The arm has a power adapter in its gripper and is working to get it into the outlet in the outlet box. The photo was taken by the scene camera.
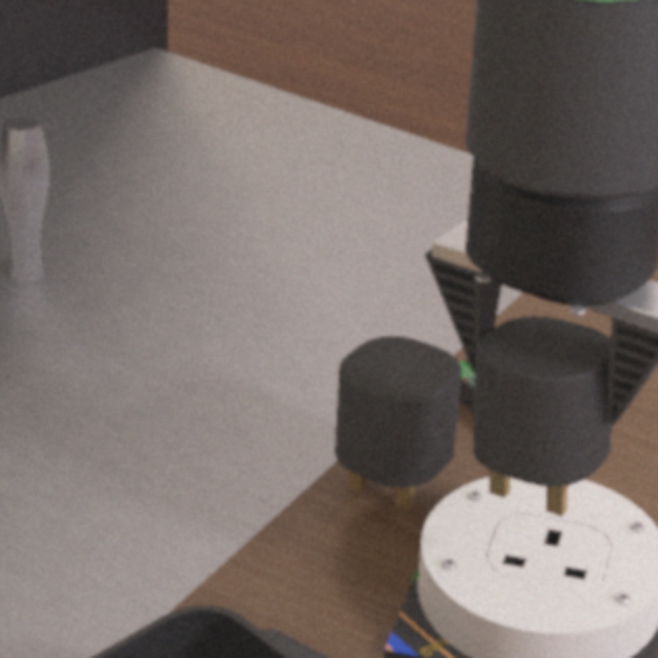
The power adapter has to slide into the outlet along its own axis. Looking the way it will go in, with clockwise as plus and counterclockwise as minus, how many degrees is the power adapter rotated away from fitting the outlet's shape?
+17°
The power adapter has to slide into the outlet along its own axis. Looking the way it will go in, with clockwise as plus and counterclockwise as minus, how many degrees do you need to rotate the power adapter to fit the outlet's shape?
-17°
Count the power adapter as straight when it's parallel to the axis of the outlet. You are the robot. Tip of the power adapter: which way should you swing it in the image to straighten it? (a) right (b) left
b
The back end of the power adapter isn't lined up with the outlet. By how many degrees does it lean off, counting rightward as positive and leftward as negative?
-4°
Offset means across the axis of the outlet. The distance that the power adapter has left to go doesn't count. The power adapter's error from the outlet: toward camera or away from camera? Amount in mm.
Toward camera, 7 mm.
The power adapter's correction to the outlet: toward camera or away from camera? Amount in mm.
Away from camera, 7 mm.
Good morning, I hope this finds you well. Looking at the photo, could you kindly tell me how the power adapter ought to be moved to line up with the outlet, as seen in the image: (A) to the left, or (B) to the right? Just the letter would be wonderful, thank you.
B
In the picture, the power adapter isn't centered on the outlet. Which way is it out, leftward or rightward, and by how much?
Leftward, 6 mm
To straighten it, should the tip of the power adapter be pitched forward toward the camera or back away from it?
The tip should be pitched back away from the camera.
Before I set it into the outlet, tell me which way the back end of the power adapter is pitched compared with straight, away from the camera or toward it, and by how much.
Away from the camera by 3°
